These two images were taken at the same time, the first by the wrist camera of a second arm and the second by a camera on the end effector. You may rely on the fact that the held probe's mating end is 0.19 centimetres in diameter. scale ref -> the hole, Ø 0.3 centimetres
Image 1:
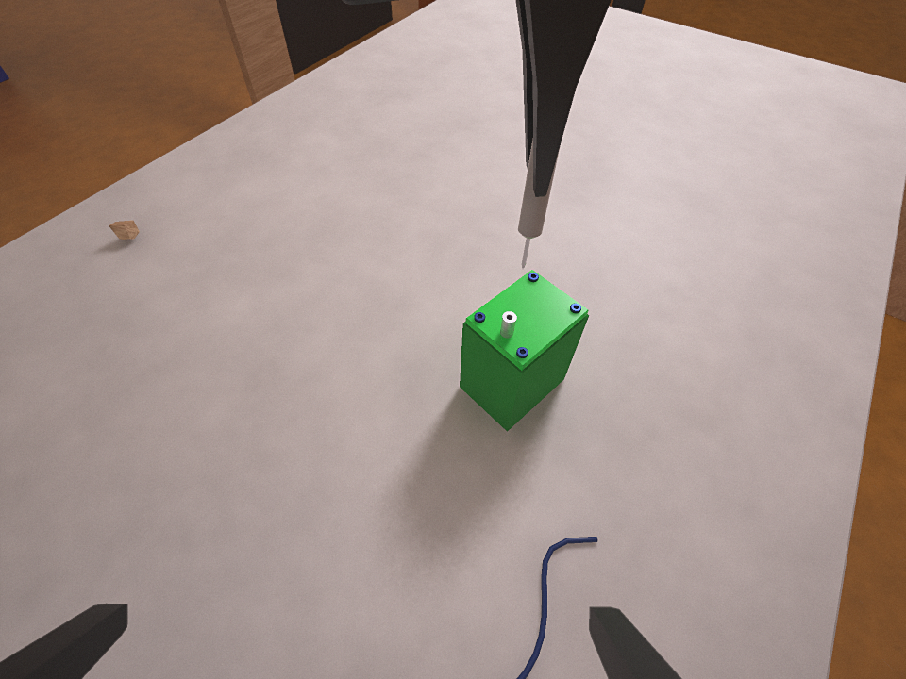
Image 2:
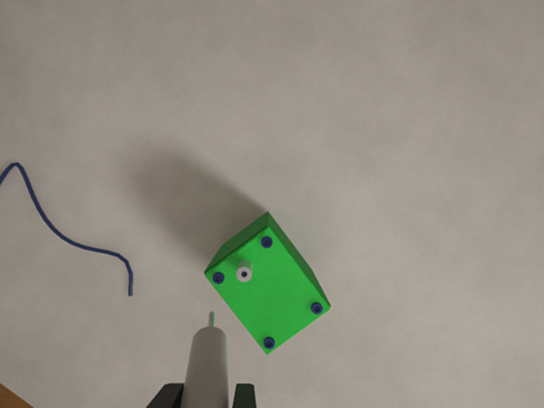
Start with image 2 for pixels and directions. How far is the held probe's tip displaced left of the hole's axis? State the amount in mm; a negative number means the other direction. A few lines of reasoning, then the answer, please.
Leading end at [211, 310], hole at [244, 274]
Gap along the axis ≈ 45.0 mm
Pushed straight in, it lands at [227, 273]
Its miss has a component of 16.4 px left
Scale that way ≈ 2.03 px/mm
Offset = 16.4 / 2.03 = 8.1 mm
Answer: 8.1
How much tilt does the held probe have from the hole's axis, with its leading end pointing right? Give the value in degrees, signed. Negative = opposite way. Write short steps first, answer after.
Leading end at [211, 310]
30 mm back along its center line: [208, 363]
If it were straight, that would be at [192, 359]
The difference has a component of 16.3 px right
At about 3.9 px/mm, that's 16.3 / 3.9 = 4.2 mm
Its rear end leans asin(4.2 / 30) = 8° that way, so its leading end points left
Answer: -8
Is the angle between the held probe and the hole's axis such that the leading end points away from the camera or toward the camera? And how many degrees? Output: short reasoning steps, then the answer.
If it were straight, the held probe would be seen about 25° from end-on
It's seen about 25° from end-on
Its rear end leans 25 - 25 = 0°
Answer: 0°
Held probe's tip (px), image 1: [522, 269]
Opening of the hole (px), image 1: [509, 317]
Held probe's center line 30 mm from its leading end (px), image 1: [533, 210]
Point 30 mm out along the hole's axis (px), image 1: [516, 278]
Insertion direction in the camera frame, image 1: [-0.02, 0.59, 0.80]
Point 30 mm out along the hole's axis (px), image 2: [239, 296]
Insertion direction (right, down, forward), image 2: [-0.02, -0.07, 1.00]
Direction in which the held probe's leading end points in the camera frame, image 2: [-0.15, -0.12, 0.98]
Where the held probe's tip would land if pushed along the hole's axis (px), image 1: [511, 329]
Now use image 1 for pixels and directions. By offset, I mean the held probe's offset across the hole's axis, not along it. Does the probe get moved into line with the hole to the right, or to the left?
left
